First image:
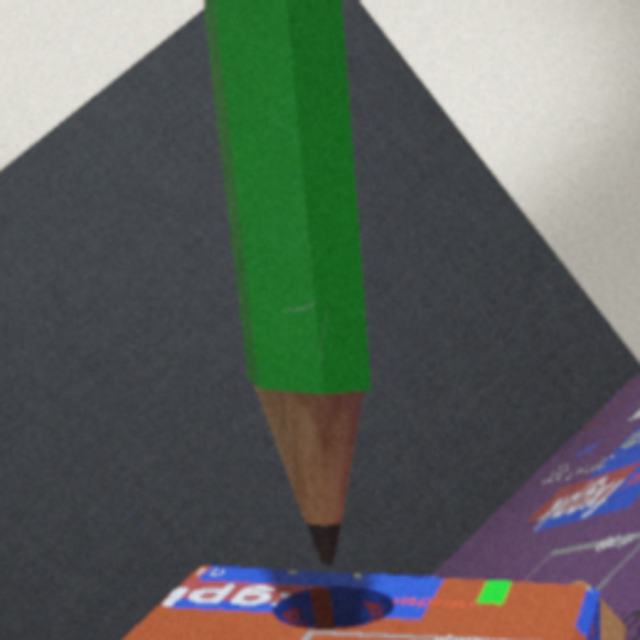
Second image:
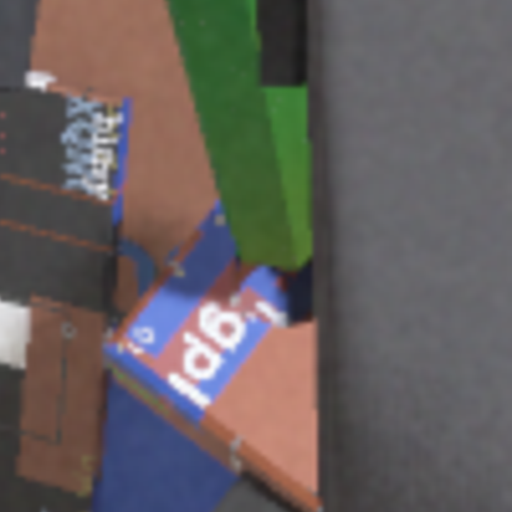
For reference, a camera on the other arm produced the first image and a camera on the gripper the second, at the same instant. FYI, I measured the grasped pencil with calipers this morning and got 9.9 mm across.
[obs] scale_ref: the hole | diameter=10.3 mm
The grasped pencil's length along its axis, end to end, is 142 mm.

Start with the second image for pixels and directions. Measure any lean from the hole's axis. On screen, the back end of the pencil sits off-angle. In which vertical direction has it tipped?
Up
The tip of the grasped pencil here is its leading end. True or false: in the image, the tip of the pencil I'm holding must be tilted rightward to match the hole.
False
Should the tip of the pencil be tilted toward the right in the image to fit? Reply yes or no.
no
